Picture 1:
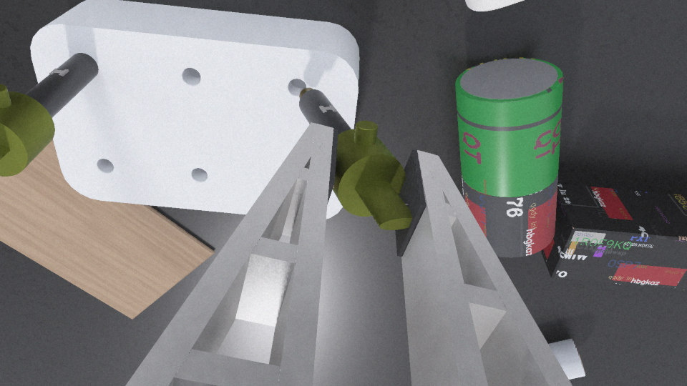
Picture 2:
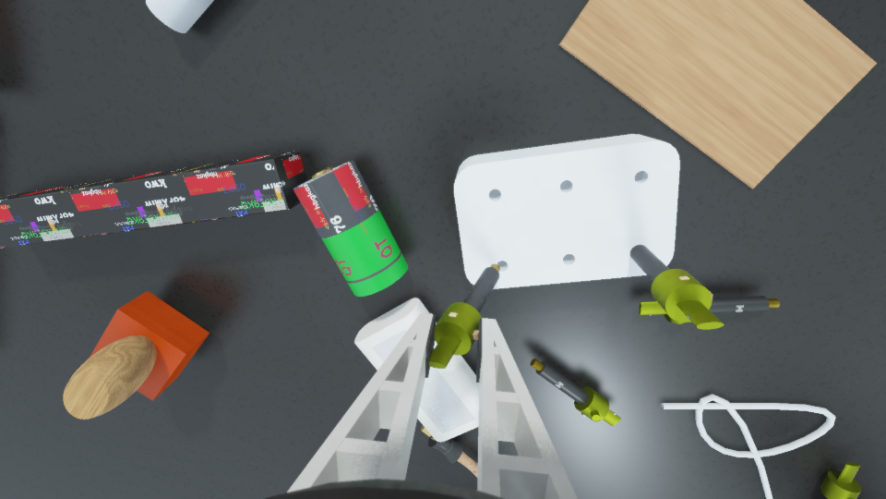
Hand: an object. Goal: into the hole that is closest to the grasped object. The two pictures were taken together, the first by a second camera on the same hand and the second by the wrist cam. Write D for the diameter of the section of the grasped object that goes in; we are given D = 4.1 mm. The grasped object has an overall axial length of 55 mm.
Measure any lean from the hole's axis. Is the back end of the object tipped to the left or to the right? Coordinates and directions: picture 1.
right
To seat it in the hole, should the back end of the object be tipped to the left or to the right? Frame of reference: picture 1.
left
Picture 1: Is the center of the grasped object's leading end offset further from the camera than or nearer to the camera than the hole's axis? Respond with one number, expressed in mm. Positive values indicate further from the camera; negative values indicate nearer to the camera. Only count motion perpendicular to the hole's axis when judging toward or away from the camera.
+0.1
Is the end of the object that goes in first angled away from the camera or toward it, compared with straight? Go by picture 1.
away
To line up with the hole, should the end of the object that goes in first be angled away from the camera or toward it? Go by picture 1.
toward
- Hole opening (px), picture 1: (297, 87)
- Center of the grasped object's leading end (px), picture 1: (307, 95)
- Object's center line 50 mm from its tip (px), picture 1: (387, 206)
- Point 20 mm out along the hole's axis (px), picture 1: (286, 127)
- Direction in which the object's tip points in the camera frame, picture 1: [-0.31, -0.52, 0.80]
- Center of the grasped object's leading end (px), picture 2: (495, 268)
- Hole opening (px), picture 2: (502, 266)
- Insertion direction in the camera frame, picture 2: [0.08, -0.37, 0.92]
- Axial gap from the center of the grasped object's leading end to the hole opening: 2.5 mm
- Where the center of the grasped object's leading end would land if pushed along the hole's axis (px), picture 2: (495, 265)
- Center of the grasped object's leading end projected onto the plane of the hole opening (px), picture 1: (308, 90)
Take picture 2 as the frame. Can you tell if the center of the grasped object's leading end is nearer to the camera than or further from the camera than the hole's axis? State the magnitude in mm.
Nearer, 0.6 mm
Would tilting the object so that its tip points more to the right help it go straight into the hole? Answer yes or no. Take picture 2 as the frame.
no
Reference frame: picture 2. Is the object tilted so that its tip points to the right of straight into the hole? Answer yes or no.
yes
